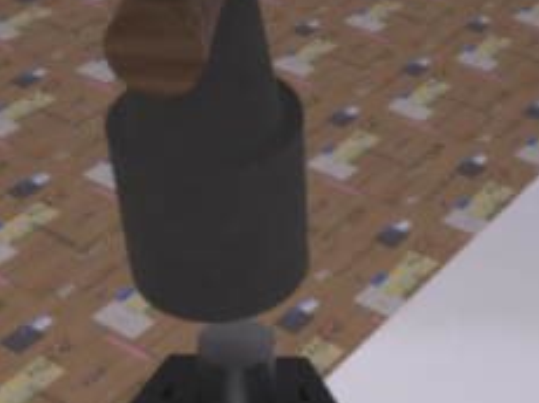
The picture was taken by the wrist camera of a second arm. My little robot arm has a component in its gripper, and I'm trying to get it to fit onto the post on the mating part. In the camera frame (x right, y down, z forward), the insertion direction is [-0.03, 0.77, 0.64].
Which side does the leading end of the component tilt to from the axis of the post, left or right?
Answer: right

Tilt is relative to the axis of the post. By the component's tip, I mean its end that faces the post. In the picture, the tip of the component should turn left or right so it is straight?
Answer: left

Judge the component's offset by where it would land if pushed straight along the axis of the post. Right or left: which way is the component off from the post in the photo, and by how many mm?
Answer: Left, 2 mm

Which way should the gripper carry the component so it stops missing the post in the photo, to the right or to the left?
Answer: It should carry it to the right.

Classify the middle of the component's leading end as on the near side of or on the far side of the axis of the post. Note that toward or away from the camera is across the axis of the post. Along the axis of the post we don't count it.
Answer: far side

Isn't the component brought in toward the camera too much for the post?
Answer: No

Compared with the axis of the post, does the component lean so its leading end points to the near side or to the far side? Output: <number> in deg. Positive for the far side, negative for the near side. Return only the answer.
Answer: 5

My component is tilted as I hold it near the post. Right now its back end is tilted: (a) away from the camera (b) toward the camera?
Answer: b

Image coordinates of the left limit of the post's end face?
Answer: (196, 342)

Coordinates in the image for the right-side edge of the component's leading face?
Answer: (309, 258)

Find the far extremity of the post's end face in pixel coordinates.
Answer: (236, 316)

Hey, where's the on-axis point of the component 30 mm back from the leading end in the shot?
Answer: (196, 41)

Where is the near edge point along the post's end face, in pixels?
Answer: (237, 368)

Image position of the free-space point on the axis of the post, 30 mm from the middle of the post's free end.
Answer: (235, 126)

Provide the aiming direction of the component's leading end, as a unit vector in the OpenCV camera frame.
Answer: [0.04, 0.71, 0.70]

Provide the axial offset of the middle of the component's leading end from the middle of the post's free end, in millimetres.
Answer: 9 mm

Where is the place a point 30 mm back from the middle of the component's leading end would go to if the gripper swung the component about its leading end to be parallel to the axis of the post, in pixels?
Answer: (217, 29)

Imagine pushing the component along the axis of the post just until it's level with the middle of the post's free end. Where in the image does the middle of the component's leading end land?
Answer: (221, 323)
